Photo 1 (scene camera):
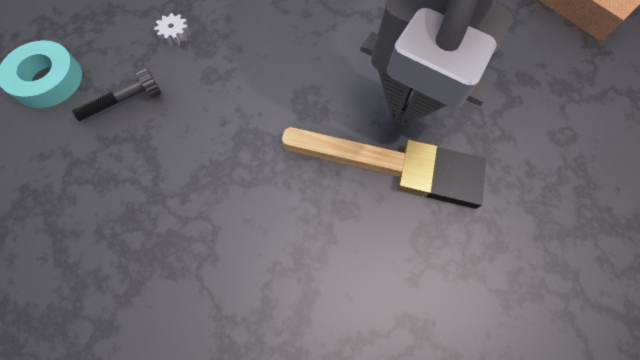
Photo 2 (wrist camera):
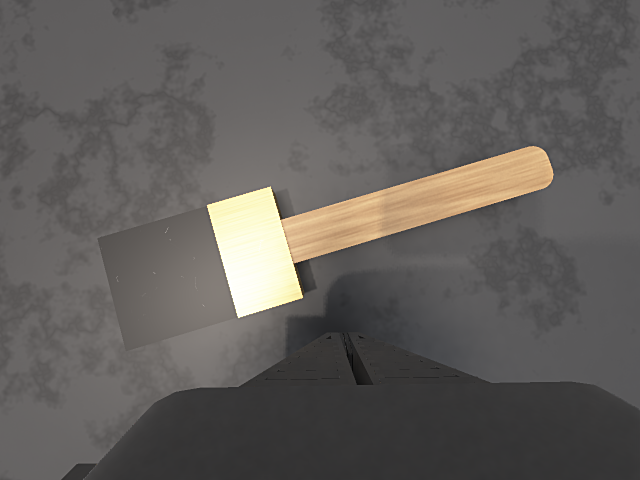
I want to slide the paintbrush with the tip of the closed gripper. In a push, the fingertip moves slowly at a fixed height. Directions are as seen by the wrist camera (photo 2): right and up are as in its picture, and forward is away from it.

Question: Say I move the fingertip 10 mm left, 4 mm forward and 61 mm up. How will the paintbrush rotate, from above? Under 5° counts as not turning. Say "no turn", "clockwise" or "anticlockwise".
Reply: anticlockwise

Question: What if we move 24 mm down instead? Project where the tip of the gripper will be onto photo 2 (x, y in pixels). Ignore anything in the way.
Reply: [343, 404]

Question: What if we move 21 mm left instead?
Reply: [292, 346]

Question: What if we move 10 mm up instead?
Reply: [342, 323]

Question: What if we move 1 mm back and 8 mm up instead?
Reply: [343, 328]

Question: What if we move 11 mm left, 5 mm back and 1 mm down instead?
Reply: [316, 354]
